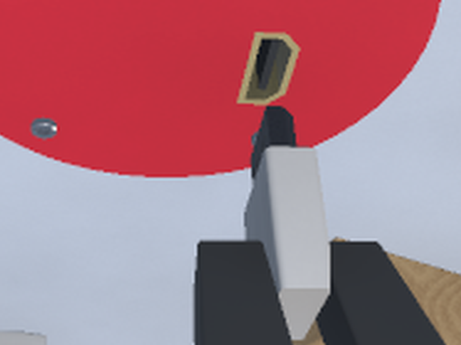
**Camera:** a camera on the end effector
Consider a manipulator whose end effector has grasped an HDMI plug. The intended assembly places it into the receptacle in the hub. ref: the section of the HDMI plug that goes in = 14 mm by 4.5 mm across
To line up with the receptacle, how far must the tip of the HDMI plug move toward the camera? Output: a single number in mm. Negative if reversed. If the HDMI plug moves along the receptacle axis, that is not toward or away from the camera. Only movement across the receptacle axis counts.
3.7
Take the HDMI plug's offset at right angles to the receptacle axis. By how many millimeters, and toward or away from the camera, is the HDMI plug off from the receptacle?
3.7 mm away from the camera.
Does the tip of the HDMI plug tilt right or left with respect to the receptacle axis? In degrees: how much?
left, 1.6°
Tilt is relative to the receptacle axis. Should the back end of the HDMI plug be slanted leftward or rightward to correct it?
It should be slanted leftward.
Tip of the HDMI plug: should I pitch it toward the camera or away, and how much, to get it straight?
Away, 1.8°
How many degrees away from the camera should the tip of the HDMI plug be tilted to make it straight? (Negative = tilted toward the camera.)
1.8°
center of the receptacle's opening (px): [269, 70]
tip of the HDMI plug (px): [271, 132]
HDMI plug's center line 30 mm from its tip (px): [292, 310]
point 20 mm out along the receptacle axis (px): [277, 176]
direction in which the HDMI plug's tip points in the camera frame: [-0.01, -0.86, 0.50]
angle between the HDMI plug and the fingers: 28.8°
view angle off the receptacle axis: 49.7°
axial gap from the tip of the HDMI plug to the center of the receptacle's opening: 9.4 mm
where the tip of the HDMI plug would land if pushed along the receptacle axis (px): [268, 85]
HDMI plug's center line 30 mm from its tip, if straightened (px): [285, 307]
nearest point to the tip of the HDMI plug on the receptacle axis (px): [272, 118]
